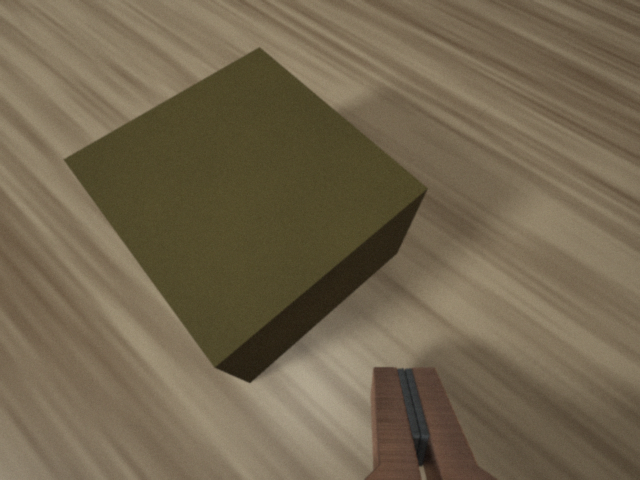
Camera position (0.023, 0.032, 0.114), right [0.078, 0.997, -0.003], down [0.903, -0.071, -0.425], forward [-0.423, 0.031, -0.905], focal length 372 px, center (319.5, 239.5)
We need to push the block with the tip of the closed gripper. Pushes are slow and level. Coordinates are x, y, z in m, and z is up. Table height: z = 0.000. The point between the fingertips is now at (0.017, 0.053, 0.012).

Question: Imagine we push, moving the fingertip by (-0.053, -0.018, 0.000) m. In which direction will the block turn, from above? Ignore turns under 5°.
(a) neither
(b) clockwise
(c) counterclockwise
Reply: c

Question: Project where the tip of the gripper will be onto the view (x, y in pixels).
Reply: (317, 210)

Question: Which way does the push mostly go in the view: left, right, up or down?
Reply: up

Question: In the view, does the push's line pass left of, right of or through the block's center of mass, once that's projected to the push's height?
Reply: Right of it
